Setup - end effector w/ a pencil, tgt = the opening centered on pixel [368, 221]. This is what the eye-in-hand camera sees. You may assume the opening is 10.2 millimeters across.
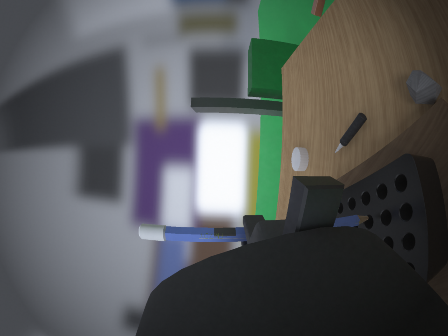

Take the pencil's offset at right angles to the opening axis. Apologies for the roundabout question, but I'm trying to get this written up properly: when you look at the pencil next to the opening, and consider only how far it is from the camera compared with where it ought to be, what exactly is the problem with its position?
It's too close to the camera

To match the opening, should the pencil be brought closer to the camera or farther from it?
Farther

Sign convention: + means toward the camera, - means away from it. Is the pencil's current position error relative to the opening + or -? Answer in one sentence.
The error is +.

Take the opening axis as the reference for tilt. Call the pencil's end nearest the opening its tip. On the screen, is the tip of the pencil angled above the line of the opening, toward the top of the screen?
Yes

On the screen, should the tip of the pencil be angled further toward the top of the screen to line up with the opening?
No

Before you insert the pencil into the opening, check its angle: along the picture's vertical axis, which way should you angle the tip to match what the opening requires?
Down

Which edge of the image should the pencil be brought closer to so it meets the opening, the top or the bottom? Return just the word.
bottom

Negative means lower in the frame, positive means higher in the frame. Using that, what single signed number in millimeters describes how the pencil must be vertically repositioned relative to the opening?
-3.2 mm

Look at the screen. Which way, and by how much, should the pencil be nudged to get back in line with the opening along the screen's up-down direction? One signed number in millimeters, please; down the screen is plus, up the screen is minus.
+3.2 mm

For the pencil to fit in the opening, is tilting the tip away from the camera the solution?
No

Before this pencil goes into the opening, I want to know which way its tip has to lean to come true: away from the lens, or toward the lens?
Toward the lens
